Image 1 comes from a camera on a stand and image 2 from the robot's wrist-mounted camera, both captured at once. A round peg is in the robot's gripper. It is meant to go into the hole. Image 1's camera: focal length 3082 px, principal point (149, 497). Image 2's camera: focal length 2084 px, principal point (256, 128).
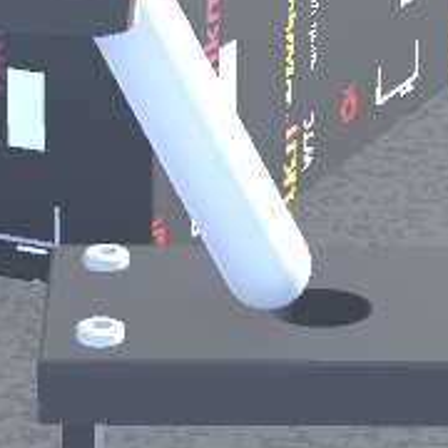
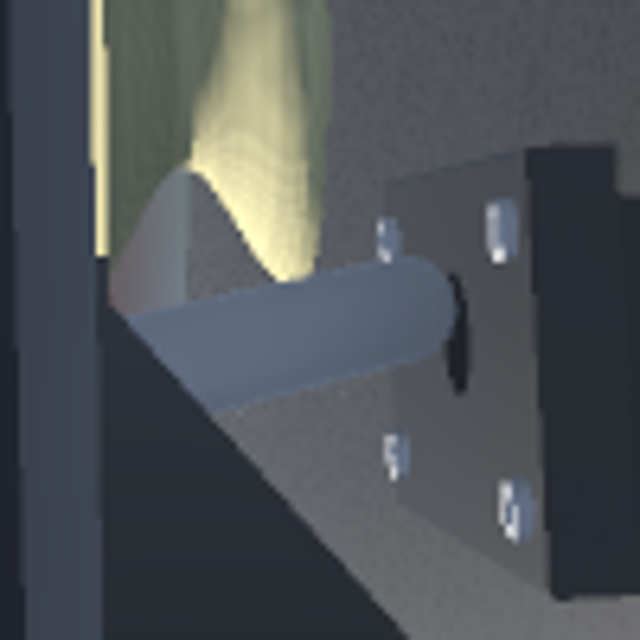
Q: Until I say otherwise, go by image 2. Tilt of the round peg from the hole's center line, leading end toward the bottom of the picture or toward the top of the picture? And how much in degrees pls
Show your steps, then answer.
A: Leading end at (442, 299)
20 mm back along its center line: (235, 349)
If it were straight, that would be at (186, 311)
The difference has a component of 40.1 px toward the bottom of the picture
At about 13.45 px/mm, that's 40.1 / 13.45 = 3.0 mm
Its back end leans asin(3.0 / 20) = 9° that way, so its leading end points toward the top of the picture
Answer: 9° up
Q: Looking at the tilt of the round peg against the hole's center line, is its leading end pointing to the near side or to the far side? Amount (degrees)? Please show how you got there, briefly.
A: If it were straight, the round peg would be seen about 78° from end-on
It's seen about 50° from end-on
Its back end leans 78 - 50 = 28° to the near side, so its leading end points to the far side
Answer: 28° to the far side
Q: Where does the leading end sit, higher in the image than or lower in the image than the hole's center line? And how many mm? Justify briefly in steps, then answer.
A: Leading end at (442, 299), hole at (456, 334)
Gap along the axis ≈ 1.6 mm
Pushed straight in, it lands at (462, 298)
Its miss has a component of 35.3 px toward the top of the picture
Scale that way ≈ 12.74 px/mm
Offset = 35.3 / 12.74 = 2.8 mm
Answer: 2.8 mm higher
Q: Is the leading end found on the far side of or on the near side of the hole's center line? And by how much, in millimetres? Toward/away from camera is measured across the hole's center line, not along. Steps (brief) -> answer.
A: Image 2: leading end at (442, 299), hole at (456, 334)
Image 1: leading end at (286, 302), hole at (319, 307)
Let g be the gap along the axis, d the offset away from image 2's camera, and s the offset downward in image 2
s ≈ -2.8 mm
In image 2 it looks 0.9 mm out along the axis: 0.98 g + 0.21 d = 0.9
In image 1 it looks -3.0 mm across the axis (right is positive): 1.0 d - 0.07 s = -3.0
Solving: g = 1.6 mm, d = -3.2 mm
Answer: 3.2 mm to the near side
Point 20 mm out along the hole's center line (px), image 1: (324, 102)
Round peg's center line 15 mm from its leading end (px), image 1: (211, 161)
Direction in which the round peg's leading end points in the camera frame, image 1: [0.47, 0.85, 0.24]
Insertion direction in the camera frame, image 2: [0.99, -0.04, 0.12]
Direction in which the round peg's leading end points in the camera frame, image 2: [0.80, -0.13, 0.58]
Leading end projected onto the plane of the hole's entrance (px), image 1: (286, 318)
